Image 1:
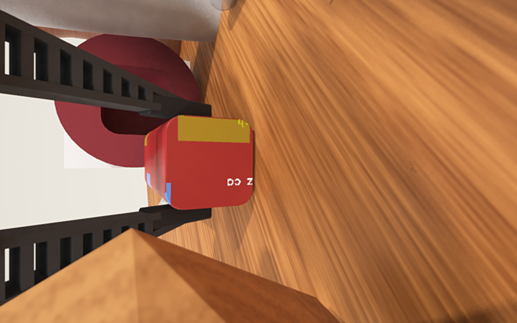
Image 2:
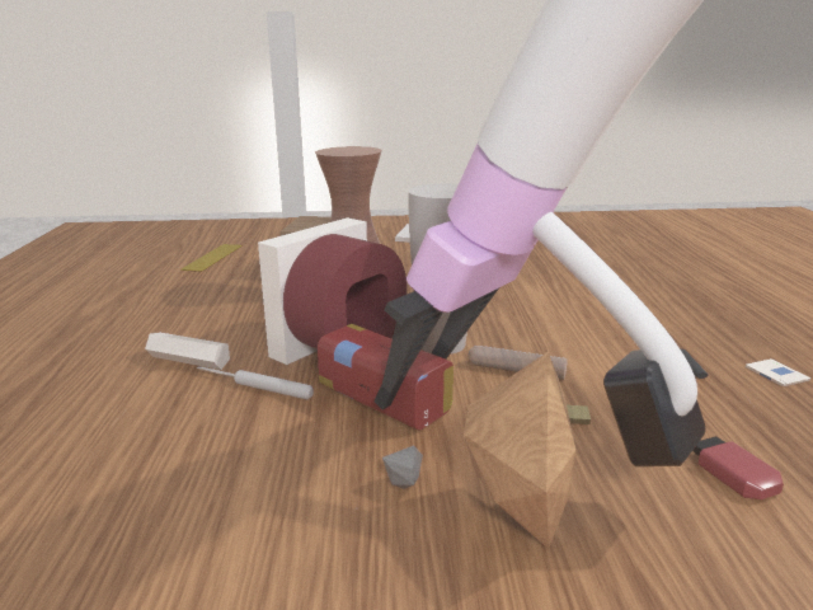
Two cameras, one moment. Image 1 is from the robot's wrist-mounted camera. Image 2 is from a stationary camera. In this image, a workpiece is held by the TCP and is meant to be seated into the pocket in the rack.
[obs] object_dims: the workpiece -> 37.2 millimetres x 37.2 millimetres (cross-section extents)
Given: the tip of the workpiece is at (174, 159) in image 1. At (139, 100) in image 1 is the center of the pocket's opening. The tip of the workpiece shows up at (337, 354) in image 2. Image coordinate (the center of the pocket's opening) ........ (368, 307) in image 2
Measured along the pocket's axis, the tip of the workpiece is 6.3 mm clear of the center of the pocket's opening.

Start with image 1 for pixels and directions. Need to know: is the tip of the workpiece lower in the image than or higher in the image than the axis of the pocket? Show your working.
Tip at (174, 159), pocket at (139, 100)
Gap along the axis ≈ 6.3 mm
Pushed straight in, it lands at (172, 159)
Its miss has a component of 57.0 px down in the image
Scale that way ≈ 1.48 px/mm
Offset = 57.0 / 1.48 = 38.5 mm
Answer: Lower
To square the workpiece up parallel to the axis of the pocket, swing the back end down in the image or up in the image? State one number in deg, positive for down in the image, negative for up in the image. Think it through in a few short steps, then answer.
Tip at (174, 159)
50 mm back along its center line: (191, 160)
If it were straight, that would be at (190, 159)
The difference has a component of 1.6 px down in the image
At about 1.93 px/mm, that's 1.6 / 1.93 = 0.8 mm
Its back end leans asin(0.8 / 50) = 1° that way, so its tip points up in the image
Answer: -1
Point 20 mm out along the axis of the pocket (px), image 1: (141, 94)
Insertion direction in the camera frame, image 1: [-0.43, -0.01, 0.90]
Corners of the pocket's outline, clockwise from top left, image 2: (345, 286), (388, 270), (389, 326), (347, 345)
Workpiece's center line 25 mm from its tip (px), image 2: (363, 365)
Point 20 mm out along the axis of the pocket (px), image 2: (388, 313)
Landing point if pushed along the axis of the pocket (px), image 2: (331, 351)
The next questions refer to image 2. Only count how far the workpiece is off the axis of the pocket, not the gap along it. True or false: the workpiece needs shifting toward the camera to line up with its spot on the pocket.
False
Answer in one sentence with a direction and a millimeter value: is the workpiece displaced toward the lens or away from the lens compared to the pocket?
It is displaced 21.5 mm toward the lens.
